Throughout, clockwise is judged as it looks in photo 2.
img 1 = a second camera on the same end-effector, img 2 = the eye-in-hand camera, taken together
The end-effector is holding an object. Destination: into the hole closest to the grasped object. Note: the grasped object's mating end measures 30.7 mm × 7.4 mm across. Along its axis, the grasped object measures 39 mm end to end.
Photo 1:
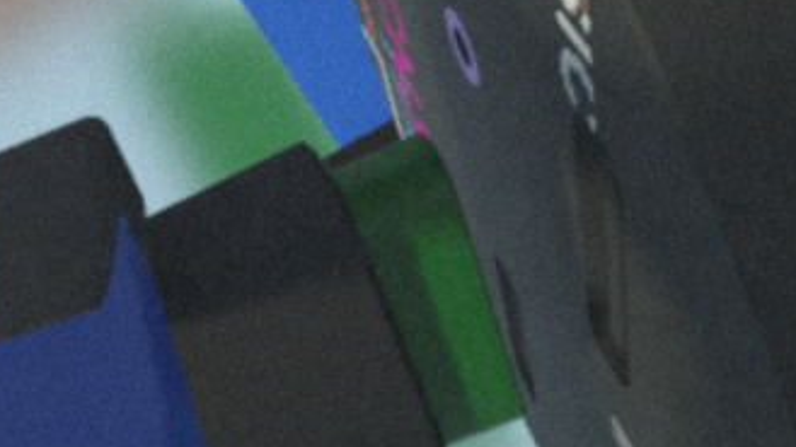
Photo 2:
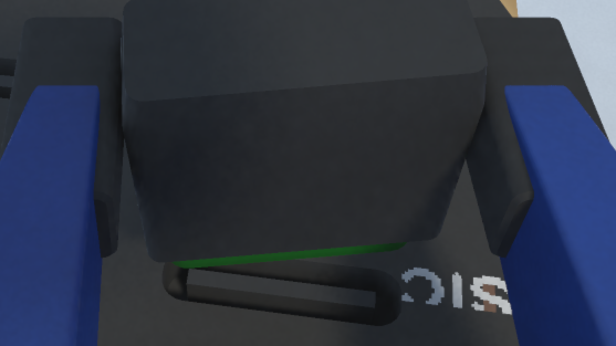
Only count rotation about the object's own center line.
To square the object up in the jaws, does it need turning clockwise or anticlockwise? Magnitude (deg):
clockwise, 4°
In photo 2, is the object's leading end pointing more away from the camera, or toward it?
away
